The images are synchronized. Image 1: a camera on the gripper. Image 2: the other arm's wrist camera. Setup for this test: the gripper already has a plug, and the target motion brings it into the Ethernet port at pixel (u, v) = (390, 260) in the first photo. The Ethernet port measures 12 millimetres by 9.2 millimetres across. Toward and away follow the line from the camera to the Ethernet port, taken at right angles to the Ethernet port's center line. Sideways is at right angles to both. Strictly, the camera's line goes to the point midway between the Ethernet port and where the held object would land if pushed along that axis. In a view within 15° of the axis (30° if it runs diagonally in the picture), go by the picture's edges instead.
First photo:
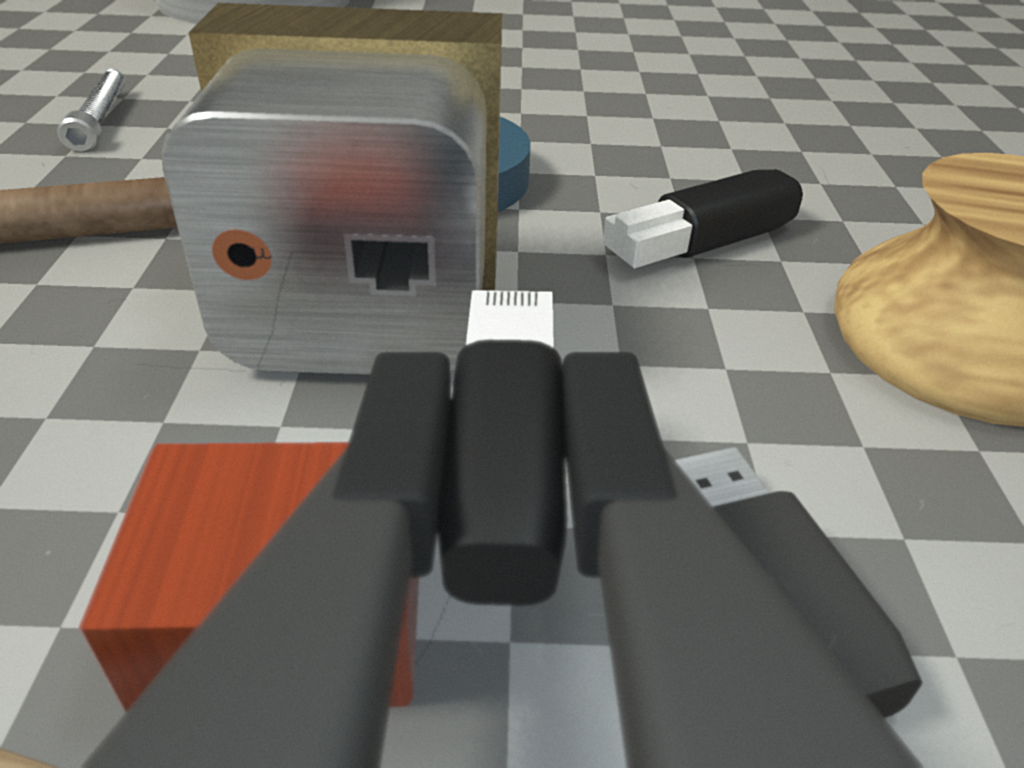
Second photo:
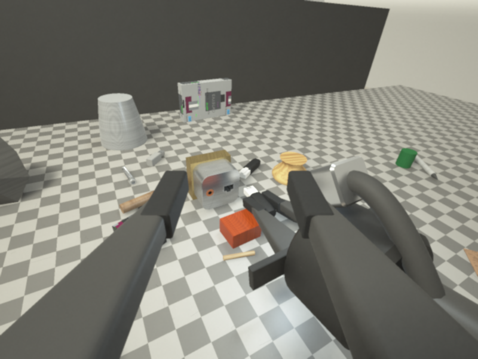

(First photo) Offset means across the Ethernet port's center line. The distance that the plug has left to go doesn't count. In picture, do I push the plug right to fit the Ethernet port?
No
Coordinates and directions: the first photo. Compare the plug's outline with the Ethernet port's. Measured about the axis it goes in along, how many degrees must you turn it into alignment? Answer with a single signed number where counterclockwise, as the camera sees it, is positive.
-1.8 degrees
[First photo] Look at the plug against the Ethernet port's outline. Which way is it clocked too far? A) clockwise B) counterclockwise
B
